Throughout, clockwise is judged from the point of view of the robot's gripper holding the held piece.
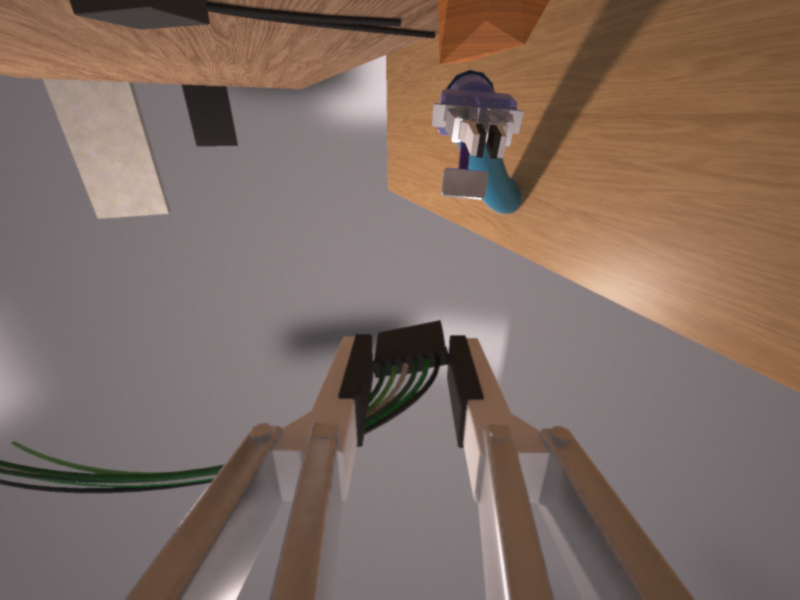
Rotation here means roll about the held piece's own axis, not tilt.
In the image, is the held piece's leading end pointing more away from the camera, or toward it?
away
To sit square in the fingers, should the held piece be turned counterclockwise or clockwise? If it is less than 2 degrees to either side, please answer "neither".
clockwise
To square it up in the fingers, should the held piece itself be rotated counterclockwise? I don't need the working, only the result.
no
